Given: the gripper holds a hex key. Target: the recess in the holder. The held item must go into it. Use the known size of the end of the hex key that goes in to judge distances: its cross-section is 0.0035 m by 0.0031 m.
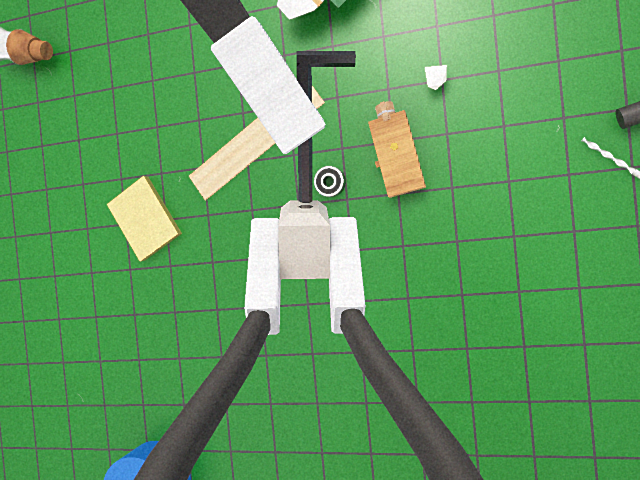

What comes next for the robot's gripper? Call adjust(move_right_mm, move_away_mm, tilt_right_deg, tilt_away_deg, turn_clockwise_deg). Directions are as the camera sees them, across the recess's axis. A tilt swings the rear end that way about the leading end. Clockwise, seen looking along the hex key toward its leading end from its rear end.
adjust(0.0, 0.0, 0, 0, 0)
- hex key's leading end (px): [305, 201]
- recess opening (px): [305, 206]
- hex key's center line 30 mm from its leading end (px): [304, 77]
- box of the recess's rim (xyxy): [298, 204, 313, 208]
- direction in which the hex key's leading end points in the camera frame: [0.00, 0.96, 0.30]
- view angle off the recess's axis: 76°
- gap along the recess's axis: 1 mm
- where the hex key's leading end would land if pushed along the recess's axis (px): [305, 206]
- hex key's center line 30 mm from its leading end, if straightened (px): [304, 77]
